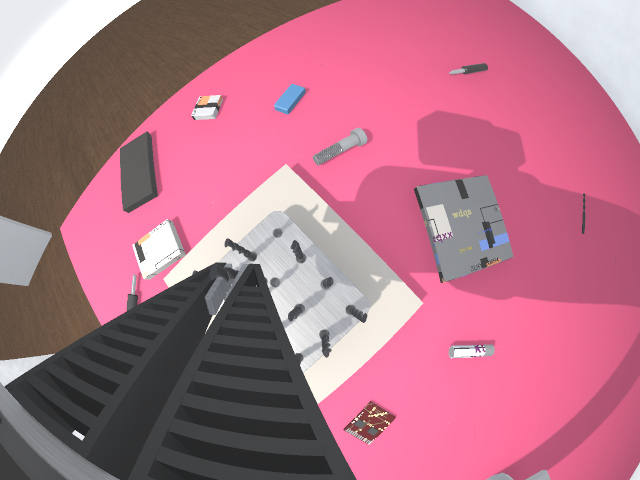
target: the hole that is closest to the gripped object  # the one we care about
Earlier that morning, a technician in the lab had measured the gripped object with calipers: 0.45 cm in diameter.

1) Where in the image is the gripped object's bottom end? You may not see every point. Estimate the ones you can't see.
(263,281)
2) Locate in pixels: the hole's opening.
(275,282)
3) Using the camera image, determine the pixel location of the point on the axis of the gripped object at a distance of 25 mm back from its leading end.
(250,279)
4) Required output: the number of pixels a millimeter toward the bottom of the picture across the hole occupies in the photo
1.6
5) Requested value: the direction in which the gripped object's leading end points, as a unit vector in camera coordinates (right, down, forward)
[-0.01, 0.20, 0.98]
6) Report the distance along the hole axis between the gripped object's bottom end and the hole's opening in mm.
Can't tell exactly from nearly end-on: probably 29 to 47 mm. A side view would help.
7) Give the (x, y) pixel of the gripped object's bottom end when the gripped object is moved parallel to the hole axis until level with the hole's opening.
(274,283)
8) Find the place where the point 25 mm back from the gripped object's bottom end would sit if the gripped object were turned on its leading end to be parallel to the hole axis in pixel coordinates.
(250,279)
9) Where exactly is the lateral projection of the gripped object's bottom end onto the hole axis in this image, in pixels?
(263,280)
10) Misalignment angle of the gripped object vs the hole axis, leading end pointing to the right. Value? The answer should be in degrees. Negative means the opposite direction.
-0.3
